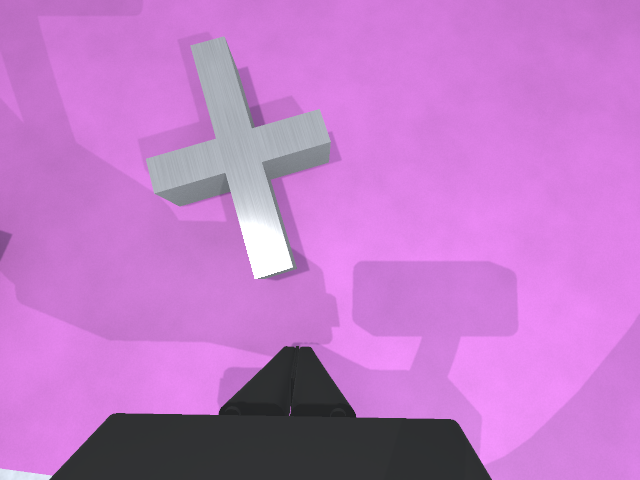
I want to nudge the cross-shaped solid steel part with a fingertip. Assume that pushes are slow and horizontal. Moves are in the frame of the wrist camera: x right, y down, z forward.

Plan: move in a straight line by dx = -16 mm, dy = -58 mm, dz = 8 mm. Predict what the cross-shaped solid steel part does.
It slides along with almost no turn.
